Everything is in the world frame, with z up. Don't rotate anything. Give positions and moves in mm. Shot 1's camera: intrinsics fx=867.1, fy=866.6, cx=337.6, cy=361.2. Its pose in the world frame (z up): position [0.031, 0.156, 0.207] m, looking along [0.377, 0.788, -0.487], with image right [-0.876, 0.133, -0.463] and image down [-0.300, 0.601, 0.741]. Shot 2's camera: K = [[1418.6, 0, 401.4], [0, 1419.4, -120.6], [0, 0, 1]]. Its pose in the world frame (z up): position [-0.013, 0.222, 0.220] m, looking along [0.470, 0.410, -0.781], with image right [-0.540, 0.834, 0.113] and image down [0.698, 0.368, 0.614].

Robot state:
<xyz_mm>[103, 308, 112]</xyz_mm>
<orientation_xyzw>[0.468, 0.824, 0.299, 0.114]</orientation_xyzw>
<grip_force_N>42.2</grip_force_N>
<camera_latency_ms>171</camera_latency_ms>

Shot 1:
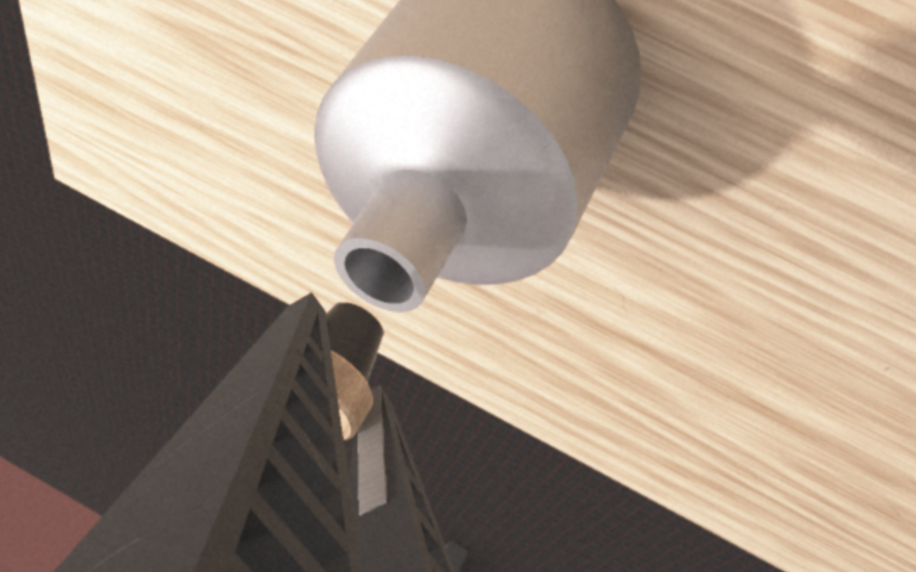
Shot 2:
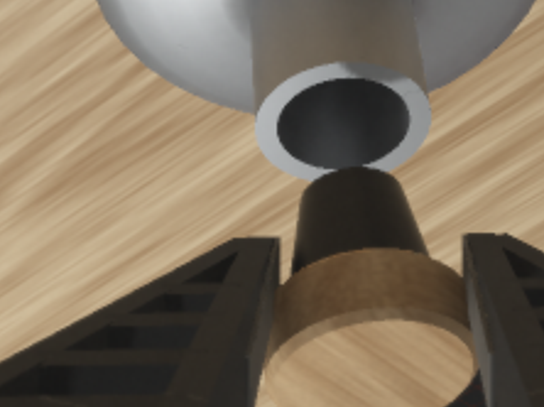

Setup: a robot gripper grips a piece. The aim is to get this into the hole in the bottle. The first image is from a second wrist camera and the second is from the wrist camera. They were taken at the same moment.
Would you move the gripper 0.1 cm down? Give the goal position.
[103, 308, 111]
